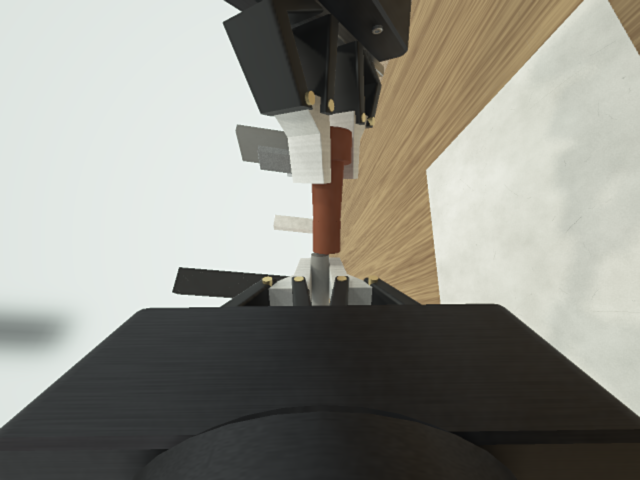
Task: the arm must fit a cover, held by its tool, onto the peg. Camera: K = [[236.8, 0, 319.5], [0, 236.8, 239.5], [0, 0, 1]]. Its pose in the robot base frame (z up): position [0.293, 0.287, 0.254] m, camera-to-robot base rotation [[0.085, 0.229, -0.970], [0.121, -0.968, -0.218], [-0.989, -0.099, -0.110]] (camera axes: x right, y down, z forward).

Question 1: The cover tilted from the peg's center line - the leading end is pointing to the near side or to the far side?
near side
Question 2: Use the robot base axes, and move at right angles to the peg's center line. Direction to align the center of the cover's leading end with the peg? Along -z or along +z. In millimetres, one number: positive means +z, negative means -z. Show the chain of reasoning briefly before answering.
Move right ≈ -3.7 mm, along [0.10, 0.13, -0.99]
Move to the far side ≈ -0.3 mm, along [-1.00, 0.01, -0.09]
z: -3.7 × -0.99 + -0.3 × -0.09 = 3.7 mm
Answer: 3.7
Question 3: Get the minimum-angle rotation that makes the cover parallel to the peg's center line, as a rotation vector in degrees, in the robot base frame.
[1, 1, -4]
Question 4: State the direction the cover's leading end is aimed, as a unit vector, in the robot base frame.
[0.07, -0.99, -0.11]
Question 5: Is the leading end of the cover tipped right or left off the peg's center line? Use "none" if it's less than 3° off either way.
none
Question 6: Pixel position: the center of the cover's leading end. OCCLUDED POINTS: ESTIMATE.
(326, 251)
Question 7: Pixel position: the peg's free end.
(320, 254)
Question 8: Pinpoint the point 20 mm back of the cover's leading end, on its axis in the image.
(326, 216)
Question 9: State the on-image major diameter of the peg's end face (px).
18 px
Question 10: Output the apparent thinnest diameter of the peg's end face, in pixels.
5 px
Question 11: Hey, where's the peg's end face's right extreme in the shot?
(329, 254)
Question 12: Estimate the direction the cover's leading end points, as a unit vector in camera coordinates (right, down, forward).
[-0.01, 0.99, 0.16]
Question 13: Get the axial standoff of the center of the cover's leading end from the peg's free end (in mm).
1.5 mm
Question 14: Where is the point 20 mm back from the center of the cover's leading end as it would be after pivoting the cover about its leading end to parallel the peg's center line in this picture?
(326, 216)
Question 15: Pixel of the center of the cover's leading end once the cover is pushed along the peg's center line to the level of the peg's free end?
(326, 253)
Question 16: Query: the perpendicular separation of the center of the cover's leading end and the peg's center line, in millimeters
3.7 mm
